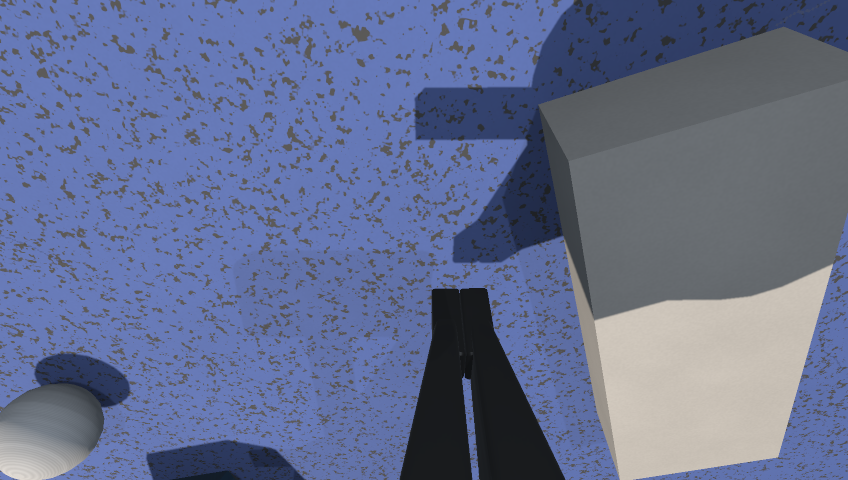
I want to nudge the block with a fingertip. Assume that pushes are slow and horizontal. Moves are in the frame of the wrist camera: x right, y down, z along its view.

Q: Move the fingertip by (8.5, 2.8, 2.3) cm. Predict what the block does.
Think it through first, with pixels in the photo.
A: The push goes from (458, 300) to (715, 378).
In the photo, it goes mostly right.
The center of mass is at (680, 314).
The push's line passes below the center of mass.
Pushing right, below the center of mass, turns it counterclockwise.
Answer: It slides, and turns counterclockwise by about 25° (seen from above).

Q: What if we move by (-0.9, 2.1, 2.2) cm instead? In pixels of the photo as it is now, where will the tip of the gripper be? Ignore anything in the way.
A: (425, 357)

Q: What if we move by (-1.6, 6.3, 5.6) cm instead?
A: (407, 440)
